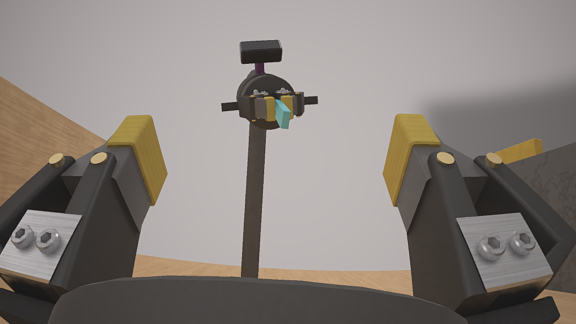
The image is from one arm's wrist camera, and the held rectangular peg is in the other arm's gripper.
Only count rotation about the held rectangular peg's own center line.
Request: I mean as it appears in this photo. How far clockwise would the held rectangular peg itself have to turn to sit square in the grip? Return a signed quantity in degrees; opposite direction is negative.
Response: -10.4

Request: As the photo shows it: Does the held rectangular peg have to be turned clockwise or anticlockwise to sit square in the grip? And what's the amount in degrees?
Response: anticlockwise, 10.4°

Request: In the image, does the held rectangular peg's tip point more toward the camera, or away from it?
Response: toward
